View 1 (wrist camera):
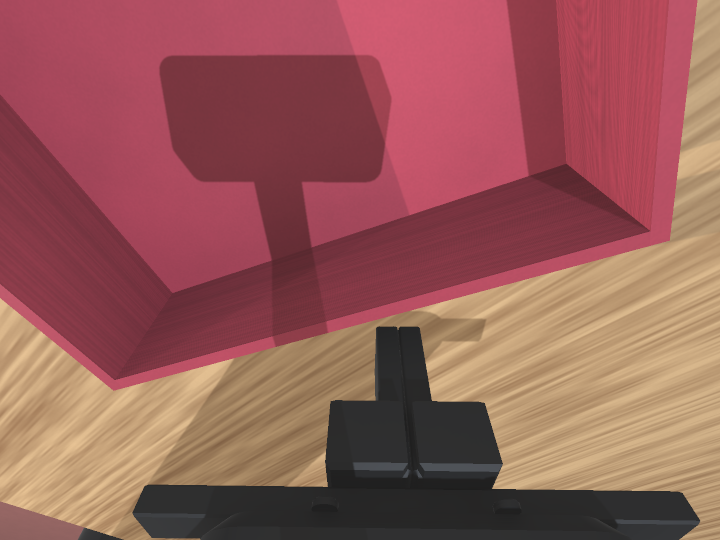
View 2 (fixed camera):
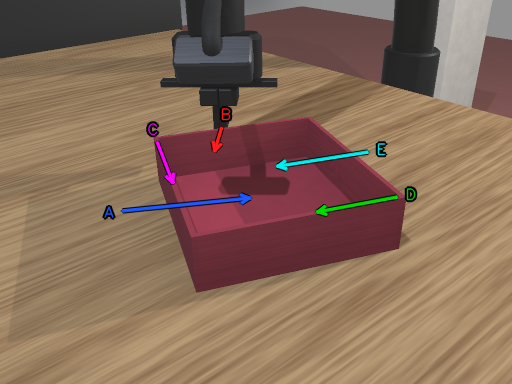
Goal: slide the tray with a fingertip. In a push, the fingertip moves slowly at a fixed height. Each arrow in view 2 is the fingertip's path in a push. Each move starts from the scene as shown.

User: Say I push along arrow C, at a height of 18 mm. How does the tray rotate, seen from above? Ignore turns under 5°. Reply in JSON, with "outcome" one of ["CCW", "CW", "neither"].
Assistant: {"outcome": "CCW"}

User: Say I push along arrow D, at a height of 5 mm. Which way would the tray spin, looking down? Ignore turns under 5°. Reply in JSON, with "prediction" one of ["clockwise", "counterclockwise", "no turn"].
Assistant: {"prediction": "clockwise"}
